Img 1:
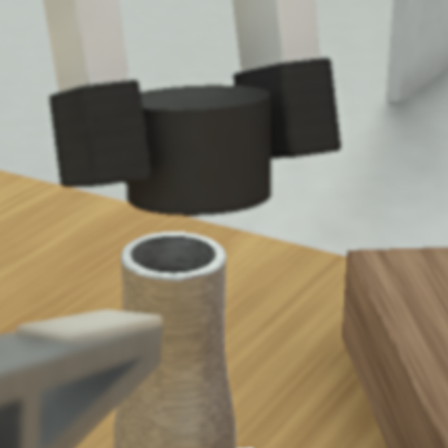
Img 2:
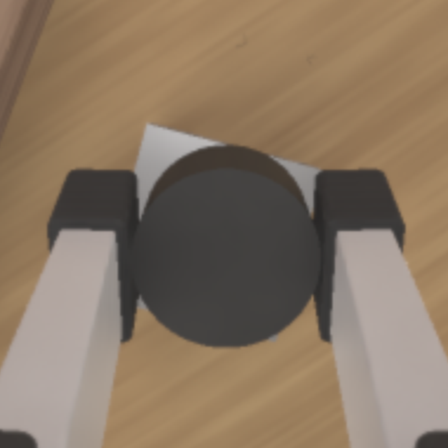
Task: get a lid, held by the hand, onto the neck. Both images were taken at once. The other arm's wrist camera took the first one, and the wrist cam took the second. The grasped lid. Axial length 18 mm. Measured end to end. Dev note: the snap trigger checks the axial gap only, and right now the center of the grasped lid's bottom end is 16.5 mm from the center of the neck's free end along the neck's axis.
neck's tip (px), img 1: (173, 253)
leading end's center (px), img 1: (198, 197)
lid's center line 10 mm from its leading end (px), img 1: (196, 140)
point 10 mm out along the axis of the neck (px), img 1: (172, 205)
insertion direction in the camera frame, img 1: [0.05, 0.92, 0.39]
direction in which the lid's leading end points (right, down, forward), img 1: [0.06, 0.97, 0.24]
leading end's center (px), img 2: (226, 225)
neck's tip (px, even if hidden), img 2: (219, 283)
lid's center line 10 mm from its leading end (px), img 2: (226, 244)
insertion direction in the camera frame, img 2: [-0.04, 0.02, 1.00]
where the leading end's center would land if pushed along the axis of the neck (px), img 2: (222, 213)
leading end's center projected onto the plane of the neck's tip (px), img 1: (198, 281)

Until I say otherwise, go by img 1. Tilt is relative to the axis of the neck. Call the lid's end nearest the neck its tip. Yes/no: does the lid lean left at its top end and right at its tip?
yes

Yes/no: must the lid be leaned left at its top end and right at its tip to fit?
no

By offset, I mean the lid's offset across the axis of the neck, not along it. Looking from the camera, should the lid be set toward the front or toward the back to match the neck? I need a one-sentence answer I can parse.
It should be set toward the back.

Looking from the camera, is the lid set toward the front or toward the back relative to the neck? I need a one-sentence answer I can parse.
It is set toward the front.

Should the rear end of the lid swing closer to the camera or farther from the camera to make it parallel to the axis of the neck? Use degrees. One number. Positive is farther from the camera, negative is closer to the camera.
-8.8

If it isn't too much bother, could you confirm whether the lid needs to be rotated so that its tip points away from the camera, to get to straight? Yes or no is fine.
Yes
